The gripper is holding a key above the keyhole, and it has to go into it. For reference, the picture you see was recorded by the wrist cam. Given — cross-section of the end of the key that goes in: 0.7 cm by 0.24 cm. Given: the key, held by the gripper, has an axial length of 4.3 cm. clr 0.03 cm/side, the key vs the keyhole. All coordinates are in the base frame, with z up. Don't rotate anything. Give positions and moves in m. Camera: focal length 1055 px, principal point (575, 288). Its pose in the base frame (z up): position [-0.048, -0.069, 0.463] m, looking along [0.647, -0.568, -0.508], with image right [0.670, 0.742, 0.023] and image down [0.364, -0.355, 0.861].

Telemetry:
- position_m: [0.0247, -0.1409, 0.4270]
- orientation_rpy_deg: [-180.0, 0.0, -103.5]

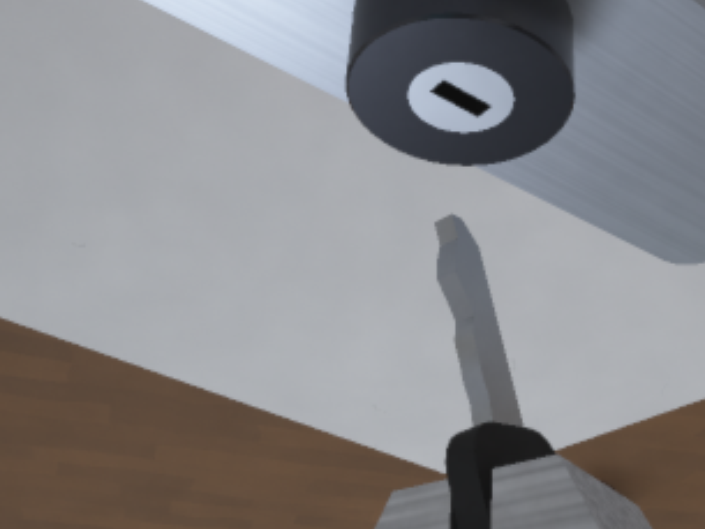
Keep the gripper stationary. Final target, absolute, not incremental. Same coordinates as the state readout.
[0.0247, -0.1409, 0.4270]
